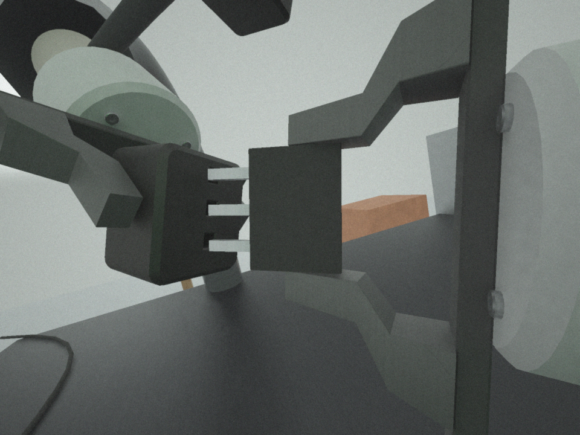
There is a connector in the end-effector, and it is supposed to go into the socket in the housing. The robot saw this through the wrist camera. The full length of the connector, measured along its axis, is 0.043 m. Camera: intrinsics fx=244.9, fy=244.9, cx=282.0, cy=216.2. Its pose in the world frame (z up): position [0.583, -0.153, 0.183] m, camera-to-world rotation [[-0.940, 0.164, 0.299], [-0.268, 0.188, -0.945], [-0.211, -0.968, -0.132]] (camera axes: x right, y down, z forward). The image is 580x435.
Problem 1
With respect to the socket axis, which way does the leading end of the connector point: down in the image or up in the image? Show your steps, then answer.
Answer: Leading end at (211, 210)
30 mm back along its center line: (297, 209)
If it were straight, that would be at (288, 217)
The difference has a component of 9.9 px up in the image
At about 3.32 px/mm, that's 9.9 / 3.32 = 3.0 mm
Its tail end leans asin(3.0 / 30) = 6° that way, so its leading end points down in the image
So: Down

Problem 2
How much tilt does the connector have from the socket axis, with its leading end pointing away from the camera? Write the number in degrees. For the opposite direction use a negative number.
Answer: -17

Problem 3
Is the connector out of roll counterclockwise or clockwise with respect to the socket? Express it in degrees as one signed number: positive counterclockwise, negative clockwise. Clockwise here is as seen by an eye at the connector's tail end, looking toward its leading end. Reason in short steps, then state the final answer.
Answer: Across its leading end, its midline runs from (210, 169) to (211, 250)
Matched to the socket, that would run from (211, 170) to (211, 250)
So it's rolled about 2° counterclockwise
So: 2

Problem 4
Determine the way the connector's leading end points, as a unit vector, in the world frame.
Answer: [0.98, 0.07, 0.17]

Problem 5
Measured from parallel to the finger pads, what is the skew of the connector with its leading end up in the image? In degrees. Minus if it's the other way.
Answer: -2

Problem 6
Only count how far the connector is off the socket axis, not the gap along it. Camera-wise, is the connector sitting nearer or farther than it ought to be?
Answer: nearer

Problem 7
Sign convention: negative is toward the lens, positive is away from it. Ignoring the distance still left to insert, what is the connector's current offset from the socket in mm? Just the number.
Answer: -5.3

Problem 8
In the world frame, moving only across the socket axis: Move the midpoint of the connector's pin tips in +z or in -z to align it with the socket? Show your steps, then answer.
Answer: Move down in the image ≈ -0.5 mm, along [0.25, 0.21, -0.94]
Move away from the camera ≈ 5.3 mm, along [-0.19, -0.95, -0.26]
z: -0.5 × -0.94 + 5.3 × -0.26 = -0.9 mm
So: -z

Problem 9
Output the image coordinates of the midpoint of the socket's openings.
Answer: (212, 208)

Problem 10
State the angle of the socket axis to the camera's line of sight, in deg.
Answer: 45 deg

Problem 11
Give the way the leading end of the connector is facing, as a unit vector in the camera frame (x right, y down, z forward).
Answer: [-0.98, 0.01, 0.21]

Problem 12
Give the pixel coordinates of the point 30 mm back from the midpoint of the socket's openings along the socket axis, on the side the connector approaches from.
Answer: (282, 215)

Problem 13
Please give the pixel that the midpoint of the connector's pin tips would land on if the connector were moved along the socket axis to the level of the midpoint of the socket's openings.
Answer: (201, 209)

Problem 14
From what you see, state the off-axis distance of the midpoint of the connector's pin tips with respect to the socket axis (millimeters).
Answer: 5.3 mm
